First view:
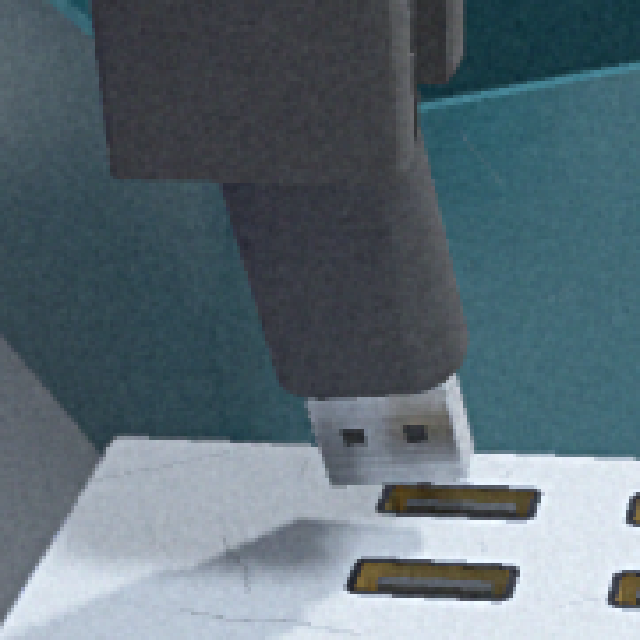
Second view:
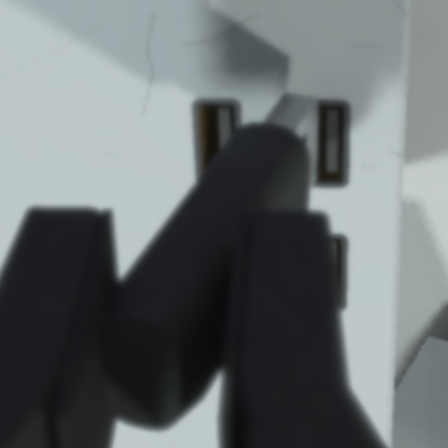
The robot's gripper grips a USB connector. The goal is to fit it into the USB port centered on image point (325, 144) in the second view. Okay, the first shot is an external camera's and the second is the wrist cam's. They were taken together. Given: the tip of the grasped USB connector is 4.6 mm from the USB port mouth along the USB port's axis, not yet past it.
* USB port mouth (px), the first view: [459, 501]
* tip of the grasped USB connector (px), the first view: [401, 467]
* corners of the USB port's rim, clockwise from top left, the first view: [394, 485], [533, 492], [525, 517], [384, 510]
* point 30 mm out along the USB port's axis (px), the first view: [448, 176]
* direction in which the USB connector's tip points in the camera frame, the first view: [0.20, 0.72, 0.66]
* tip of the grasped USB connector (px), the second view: [300, 136]
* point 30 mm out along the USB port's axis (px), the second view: [322, 293]
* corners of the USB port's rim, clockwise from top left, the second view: [307, 104], [344, 105], [343, 183], [307, 182]
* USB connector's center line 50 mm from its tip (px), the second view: [148, 360]
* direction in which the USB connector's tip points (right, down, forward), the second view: [0.33, -0.43, 0.84]
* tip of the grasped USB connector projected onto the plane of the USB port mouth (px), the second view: [301, 116]
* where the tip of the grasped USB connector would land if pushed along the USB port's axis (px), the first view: [404, 515]
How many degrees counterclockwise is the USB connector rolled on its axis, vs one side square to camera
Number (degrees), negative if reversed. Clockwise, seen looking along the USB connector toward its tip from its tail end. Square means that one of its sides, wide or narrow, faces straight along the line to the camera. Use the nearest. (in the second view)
29
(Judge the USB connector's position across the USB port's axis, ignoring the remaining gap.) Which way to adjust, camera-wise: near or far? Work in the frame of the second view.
Far.
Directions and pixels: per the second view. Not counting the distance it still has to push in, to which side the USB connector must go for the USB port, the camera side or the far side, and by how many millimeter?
To the far side, 4 mm.
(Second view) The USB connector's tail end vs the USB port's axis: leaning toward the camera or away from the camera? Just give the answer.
toward
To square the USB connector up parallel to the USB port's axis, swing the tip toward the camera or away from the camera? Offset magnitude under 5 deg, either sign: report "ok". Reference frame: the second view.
toward
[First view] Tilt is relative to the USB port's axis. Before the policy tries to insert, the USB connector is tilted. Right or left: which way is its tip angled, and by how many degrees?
Right, 9 degrees
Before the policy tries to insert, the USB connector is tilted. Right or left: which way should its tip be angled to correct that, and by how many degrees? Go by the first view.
Left, 9 degrees
